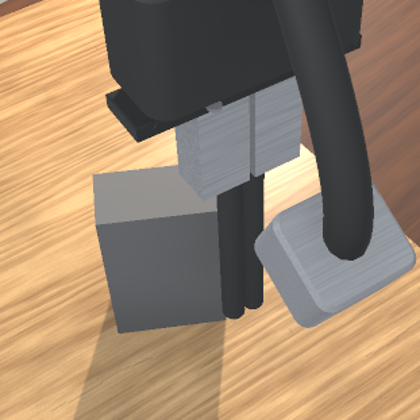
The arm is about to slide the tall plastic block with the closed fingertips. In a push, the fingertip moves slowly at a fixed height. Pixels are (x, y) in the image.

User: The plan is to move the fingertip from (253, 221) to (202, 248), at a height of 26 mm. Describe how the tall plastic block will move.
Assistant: It slides along with almost no turn.
